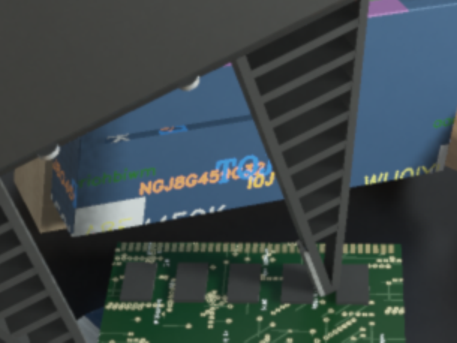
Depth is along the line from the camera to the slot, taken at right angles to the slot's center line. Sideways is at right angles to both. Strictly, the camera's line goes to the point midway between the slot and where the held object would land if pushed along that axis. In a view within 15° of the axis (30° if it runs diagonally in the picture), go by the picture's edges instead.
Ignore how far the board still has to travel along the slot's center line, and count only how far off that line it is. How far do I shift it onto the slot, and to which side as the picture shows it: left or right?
14.6 mm to the right

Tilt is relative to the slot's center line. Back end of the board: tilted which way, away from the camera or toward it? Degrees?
Toward the camera, 16.9°

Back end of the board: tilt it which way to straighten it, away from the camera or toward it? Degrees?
Away from the camera, 16.9°

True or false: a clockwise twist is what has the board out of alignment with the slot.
False

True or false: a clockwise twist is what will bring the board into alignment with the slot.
True

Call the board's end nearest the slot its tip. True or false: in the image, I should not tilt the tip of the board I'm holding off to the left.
False

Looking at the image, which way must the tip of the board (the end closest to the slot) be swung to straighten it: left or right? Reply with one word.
left

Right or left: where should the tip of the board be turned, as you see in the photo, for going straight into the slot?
left

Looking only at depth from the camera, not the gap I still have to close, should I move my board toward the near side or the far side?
Toward the near side.

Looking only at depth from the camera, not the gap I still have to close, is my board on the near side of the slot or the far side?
It's on the far side.

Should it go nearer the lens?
Yes

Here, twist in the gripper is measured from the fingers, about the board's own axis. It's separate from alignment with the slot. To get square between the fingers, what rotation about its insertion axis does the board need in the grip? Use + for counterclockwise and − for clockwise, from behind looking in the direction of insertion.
16.2°
